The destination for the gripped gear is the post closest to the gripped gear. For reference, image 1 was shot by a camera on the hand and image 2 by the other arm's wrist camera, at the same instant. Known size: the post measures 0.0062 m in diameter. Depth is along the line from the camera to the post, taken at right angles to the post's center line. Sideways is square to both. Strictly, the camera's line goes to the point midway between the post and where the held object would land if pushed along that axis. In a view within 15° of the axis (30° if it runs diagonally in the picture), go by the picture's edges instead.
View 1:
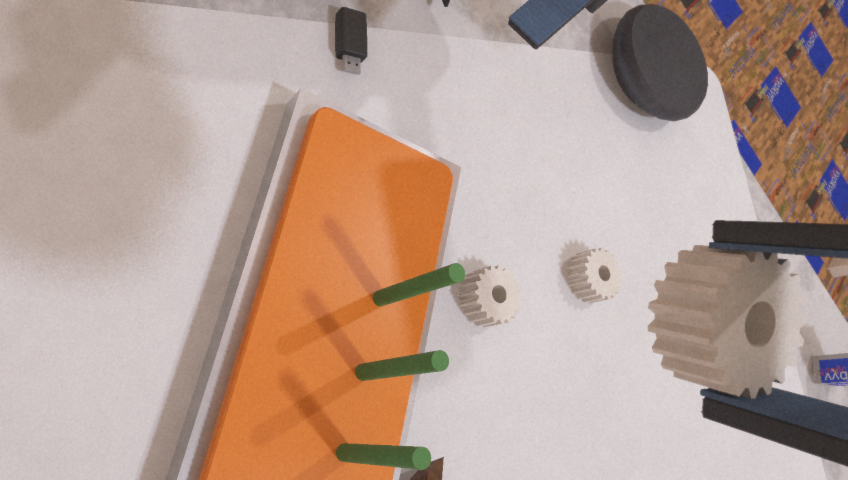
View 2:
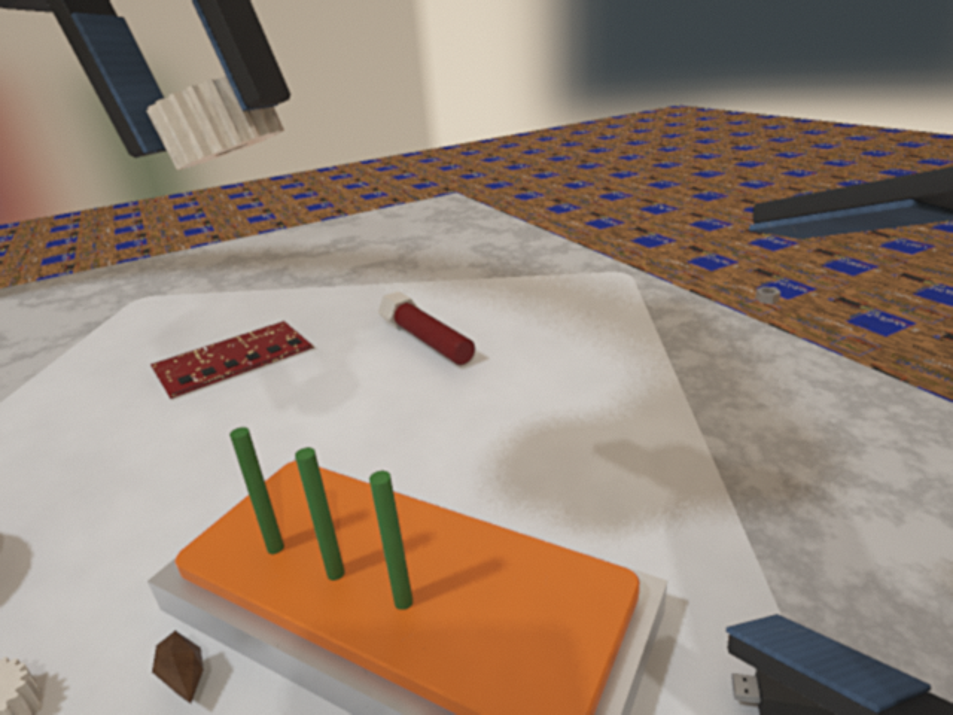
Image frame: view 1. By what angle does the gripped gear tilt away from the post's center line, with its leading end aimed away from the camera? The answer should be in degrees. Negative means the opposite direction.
5
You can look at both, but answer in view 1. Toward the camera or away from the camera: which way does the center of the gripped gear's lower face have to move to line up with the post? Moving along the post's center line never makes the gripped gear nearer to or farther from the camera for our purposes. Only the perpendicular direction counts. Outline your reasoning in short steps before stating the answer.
View 1: leading end at (697,312), post at (440,360)
View 2: leading end at (231,149), post at (304,453)
Let g be the gap along the axis, d the offset away from view 1's camera, and s the offset downward in view 1
s ≈ -1.8 mm
In view 1 it looks 49.1 mm out along the axis: 0.55 g + 0.84 d + 0.01 s = 49.1
In view 2 it looks 71.9 mm out along the axis: 0.83 g - 0.5 d + 0.26 s = 71.9
Solving: g = 87.8 mm, d = 1.0 mm
So: toward
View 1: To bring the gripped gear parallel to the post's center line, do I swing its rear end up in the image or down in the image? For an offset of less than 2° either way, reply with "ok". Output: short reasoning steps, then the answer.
Leading end at (697,312)
10 mm back along its center line: (744,321)
If it were straight, that would be at (745,305)
The difference has a component of 15.9 px down in the image
At about 5.8 px/mm, that's 15.9 / 5.8 = 2.7 mm
Its rear end leans asin(2.7 / 10) = 16° that way, so its leading end points up in the image
So: up
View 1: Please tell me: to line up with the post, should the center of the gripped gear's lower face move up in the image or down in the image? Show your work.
Leading end at (697,312), post at (440,360)
Gap along the axis ≈ 88.3 mm
Pushed straight on, it lands at (441,354)
Its miss has a component of 6.0 px up in the image
Scale that way ≈ 3.45 px/mm
Offset = 6.0 / 3.45 = 1.7 mm
So: down
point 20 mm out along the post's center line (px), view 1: (480,354)
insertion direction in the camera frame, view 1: [-0.52, 0.23, 0.82]
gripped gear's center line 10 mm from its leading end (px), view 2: (210,106)
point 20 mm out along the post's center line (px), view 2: (290,397)
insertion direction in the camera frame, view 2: [0.08, 0.87, 0.48]
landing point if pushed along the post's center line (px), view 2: (309,455)
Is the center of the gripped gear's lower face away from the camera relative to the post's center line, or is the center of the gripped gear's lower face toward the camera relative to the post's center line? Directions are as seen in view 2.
toward
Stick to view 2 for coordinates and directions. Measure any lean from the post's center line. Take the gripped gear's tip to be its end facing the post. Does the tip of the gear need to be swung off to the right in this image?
No.
